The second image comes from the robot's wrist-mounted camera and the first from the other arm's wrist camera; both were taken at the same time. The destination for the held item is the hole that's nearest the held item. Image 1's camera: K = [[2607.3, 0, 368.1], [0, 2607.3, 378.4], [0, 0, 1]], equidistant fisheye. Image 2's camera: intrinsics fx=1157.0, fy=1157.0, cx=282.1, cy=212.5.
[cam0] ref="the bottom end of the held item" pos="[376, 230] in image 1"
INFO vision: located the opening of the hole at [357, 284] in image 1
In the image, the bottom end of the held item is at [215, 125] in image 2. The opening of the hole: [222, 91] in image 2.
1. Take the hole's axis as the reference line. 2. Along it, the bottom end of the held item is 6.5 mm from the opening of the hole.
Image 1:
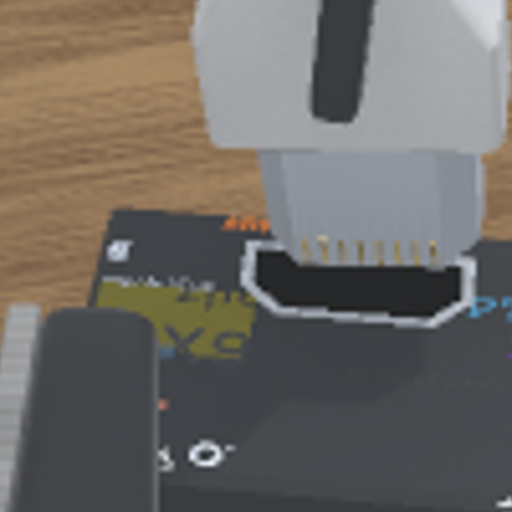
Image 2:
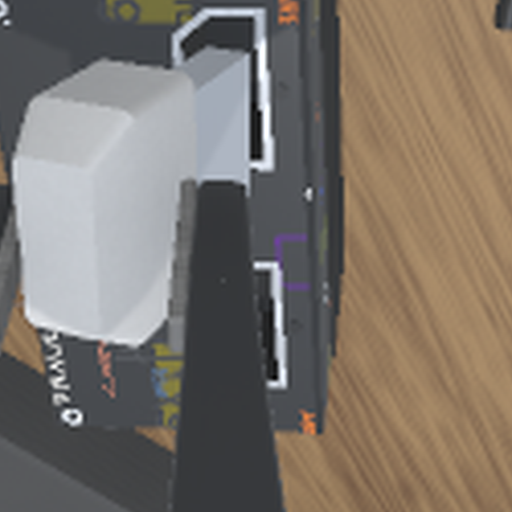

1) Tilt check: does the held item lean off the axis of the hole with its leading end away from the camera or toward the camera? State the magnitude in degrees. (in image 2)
Away, 1°
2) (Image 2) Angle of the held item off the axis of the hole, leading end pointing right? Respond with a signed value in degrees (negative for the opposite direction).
18
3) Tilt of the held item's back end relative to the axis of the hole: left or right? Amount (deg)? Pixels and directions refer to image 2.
Left, 18°
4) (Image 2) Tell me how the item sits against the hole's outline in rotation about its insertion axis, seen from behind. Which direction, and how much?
Clockwise, 2 degrees
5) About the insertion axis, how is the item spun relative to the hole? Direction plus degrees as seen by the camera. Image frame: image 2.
CW 2°
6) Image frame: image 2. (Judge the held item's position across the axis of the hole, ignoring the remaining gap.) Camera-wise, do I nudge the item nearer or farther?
nearer
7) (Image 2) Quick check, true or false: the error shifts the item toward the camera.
False
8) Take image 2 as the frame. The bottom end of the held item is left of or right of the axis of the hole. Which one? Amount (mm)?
Right, 0.5 mm
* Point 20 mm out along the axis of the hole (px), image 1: [370, 107]
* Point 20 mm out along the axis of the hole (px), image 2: [197, 169]
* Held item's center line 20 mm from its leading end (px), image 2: [137, 186]
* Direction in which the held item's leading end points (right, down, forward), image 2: [0.37, -0.40, 0.84]
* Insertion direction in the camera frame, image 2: [0.10, -0.53, 0.84]
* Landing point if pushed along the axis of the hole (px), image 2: [223, 101]
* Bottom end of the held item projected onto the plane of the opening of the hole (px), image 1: [372, 286]
